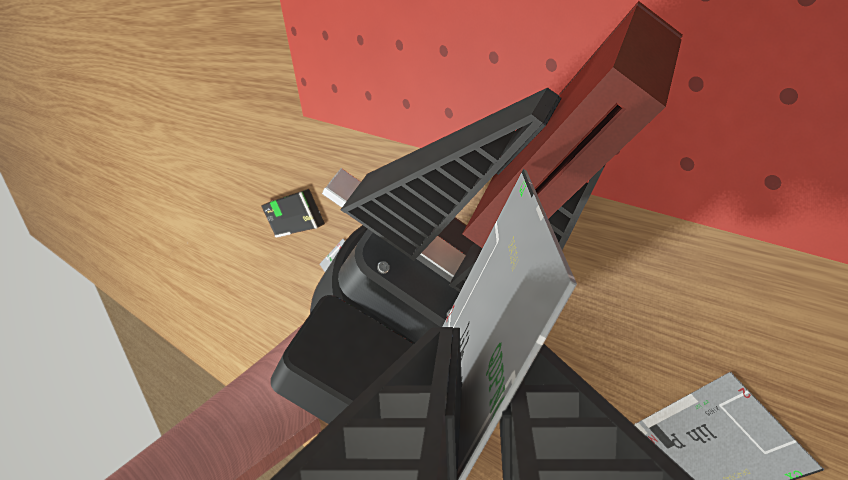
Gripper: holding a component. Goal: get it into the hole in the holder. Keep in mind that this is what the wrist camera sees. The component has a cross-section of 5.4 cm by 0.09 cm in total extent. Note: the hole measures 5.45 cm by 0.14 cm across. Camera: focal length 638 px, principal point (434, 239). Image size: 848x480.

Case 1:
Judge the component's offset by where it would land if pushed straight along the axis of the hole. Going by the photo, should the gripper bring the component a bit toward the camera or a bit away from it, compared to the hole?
A bit toward the camera, 22.7 mm.
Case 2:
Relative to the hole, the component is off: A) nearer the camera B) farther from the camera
B
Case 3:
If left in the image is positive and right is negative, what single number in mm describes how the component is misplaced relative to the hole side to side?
+8.0 mm
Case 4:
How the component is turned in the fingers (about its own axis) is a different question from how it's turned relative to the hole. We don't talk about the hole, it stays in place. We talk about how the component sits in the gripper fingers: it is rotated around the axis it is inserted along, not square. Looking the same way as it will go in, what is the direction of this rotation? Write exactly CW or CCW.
CW
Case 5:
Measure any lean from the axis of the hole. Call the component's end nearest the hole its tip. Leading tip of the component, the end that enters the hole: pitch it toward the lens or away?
Toward the lens
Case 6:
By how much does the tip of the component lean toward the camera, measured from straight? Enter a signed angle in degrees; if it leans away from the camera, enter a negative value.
-30.4°
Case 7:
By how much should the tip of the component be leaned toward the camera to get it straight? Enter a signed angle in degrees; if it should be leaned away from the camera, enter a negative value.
30.4°
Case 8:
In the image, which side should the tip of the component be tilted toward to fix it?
Right
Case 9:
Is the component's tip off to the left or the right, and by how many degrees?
The left, 8.6°
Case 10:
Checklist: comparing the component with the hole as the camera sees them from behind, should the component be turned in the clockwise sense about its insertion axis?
Yes
